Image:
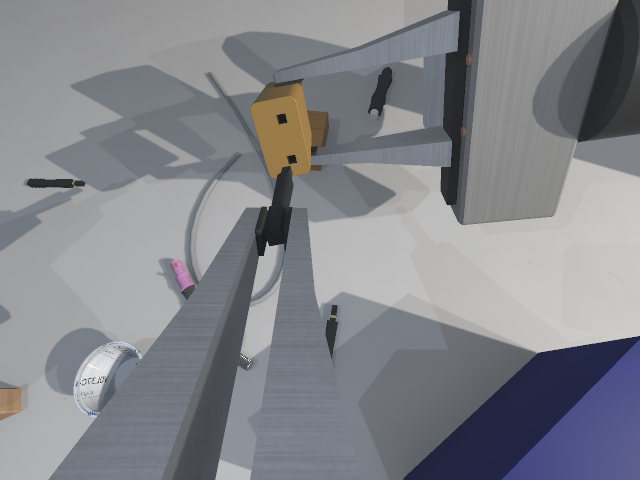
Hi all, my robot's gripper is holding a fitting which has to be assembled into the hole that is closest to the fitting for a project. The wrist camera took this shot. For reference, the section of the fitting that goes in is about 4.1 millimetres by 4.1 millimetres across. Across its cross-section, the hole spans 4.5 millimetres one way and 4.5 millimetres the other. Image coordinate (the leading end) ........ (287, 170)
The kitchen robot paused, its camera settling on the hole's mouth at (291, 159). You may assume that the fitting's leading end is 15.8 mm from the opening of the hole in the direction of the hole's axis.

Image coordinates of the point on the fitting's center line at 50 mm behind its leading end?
(276, 226)
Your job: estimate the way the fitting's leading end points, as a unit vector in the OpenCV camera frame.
[-0.01, -0.57, 0.82]
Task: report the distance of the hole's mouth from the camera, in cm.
16.8 cm
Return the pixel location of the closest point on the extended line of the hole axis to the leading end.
(289, 171)
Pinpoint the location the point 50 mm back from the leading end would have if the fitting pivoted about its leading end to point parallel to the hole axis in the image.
(276, 228)
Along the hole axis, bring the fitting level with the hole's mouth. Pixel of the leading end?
(289, 158)
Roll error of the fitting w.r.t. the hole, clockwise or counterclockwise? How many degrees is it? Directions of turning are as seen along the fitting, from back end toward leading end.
Can't tell exactly from this view: somewhere between 23 degrees clockwise and 8 degrees counterclockwise. A closer look or another angle would help.
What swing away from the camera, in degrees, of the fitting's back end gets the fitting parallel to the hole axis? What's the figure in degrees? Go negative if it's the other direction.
1
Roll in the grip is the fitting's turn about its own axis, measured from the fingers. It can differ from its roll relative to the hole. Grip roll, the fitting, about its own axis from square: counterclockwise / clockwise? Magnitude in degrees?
Can't tell exactly from this view: probably between 2 degrees clockwise and 29 degrees counterclockwise. I'd look again from closer, or from another side.
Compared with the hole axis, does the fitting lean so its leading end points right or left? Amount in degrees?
0 degrees
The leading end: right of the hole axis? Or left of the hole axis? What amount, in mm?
left, 1.2 mm
